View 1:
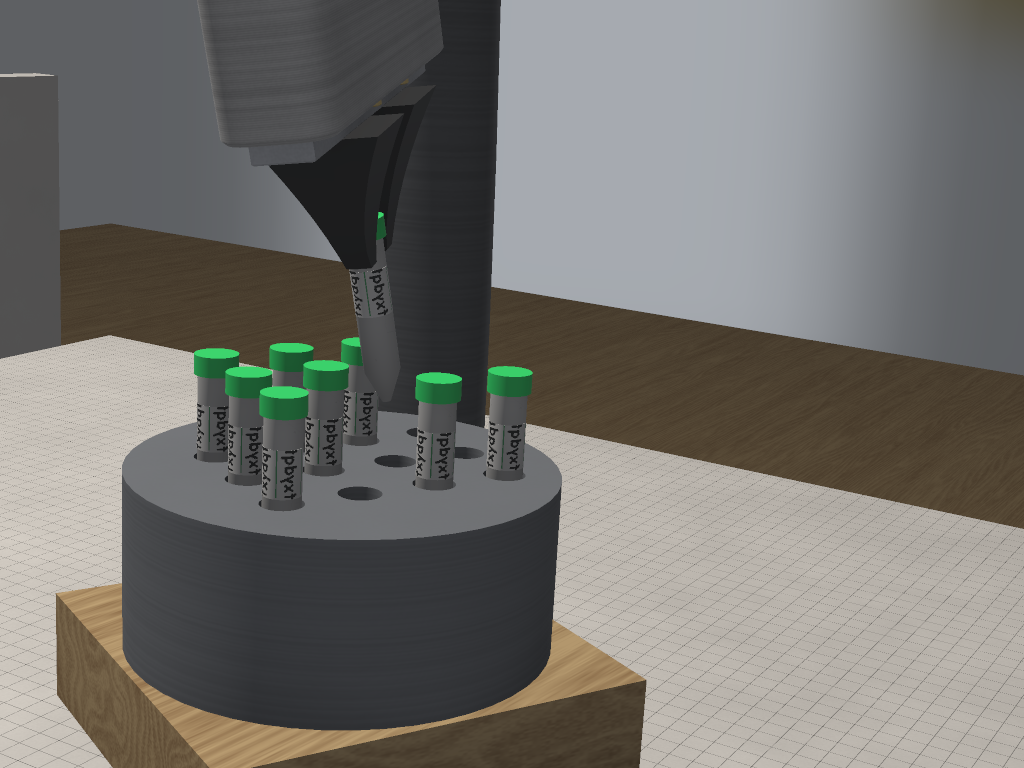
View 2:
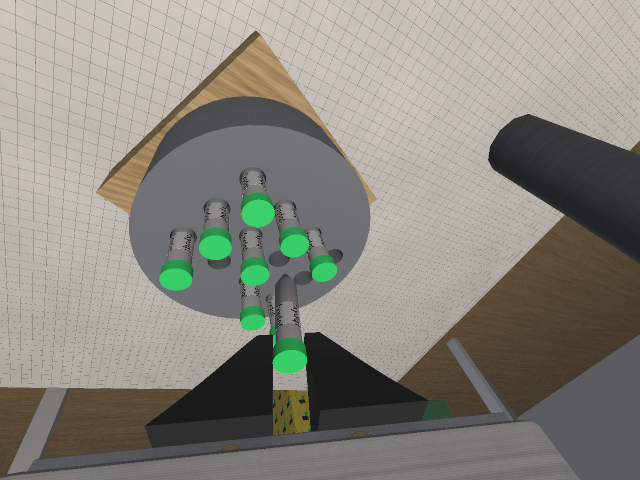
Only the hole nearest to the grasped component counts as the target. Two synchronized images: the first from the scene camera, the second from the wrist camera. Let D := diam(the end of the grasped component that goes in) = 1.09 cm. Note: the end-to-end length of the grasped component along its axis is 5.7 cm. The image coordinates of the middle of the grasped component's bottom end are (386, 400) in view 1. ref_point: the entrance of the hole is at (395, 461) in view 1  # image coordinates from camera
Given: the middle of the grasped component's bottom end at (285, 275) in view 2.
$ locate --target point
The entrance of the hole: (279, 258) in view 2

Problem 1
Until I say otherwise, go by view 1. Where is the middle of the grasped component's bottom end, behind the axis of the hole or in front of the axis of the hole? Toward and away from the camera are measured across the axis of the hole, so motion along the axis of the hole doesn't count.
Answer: Behind
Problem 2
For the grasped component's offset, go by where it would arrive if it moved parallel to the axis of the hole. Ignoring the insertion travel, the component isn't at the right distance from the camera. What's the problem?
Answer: It's too far from the camera.
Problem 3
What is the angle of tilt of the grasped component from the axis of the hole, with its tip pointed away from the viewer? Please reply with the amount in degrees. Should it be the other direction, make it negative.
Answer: 5
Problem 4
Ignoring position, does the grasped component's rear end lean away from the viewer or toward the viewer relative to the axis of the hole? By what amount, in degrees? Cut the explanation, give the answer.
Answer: Toward, 5°
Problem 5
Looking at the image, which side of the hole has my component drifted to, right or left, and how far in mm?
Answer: Left, 3.3 mm
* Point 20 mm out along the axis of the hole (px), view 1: (397, 397)
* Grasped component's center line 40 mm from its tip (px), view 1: (368, 272)
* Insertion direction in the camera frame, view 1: [-0.06, 0.97, 0.24]
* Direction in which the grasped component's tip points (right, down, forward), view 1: [0.10, 0.94, 0.33]
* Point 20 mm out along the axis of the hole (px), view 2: (284, 282)
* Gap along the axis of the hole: 18.5 mm
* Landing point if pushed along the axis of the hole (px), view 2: (280, 254)
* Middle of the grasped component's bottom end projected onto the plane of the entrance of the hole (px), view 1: (384, 459)
